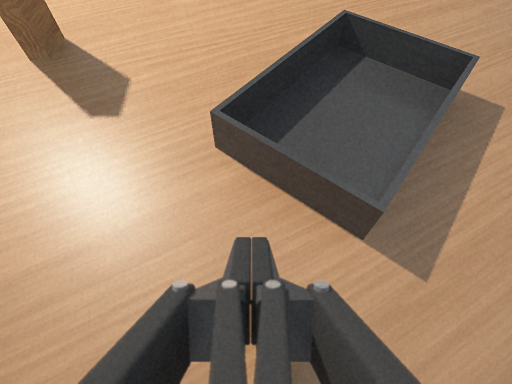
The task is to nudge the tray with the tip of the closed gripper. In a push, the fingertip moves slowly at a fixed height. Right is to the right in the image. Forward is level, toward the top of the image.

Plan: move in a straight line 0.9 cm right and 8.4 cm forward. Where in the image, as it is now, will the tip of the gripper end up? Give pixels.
(265, 134)

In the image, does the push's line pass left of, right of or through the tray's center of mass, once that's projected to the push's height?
Left of it

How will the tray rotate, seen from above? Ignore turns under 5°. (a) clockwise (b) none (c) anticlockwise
a
